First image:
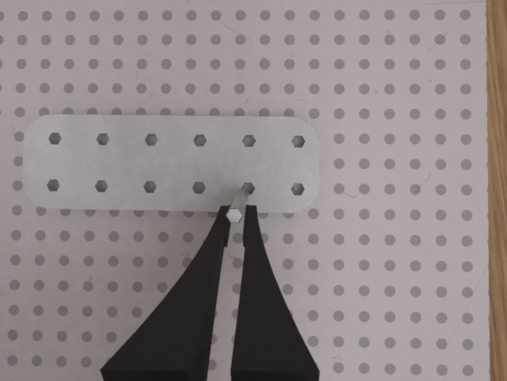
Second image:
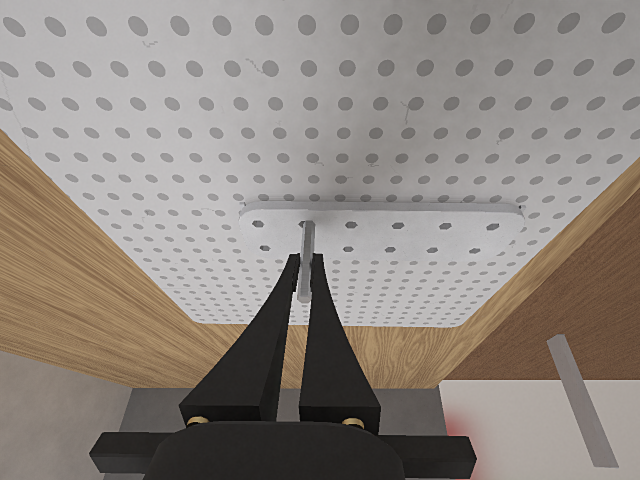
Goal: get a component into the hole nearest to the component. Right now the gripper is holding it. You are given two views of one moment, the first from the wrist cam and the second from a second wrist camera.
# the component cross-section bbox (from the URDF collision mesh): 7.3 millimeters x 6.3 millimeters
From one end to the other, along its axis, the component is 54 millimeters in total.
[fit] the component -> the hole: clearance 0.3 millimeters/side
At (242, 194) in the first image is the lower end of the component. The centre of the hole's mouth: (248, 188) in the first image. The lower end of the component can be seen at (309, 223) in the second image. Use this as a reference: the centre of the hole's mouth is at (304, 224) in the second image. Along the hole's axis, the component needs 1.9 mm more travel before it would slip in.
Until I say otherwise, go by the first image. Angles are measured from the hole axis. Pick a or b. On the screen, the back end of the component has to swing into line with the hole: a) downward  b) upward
b
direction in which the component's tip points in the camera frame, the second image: [0.02, -0.71, 0.70]
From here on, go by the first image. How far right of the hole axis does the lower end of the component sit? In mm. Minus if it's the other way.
-3.0
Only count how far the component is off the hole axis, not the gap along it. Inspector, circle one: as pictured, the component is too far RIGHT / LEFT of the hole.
Left
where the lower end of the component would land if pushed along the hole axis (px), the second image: (309, 221)
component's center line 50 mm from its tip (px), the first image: (235, 213)
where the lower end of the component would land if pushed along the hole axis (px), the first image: (242, 194)
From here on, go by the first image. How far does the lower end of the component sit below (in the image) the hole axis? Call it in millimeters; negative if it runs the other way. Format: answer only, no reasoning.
3.2
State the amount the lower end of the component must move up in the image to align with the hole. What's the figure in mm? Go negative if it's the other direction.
3.2
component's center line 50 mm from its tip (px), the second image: (304, 294)
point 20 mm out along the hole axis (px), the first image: (246, 187)
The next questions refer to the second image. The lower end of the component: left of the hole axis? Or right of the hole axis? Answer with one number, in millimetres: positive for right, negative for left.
2.7
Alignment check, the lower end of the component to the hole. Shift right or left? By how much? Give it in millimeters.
left, 2.7 mm
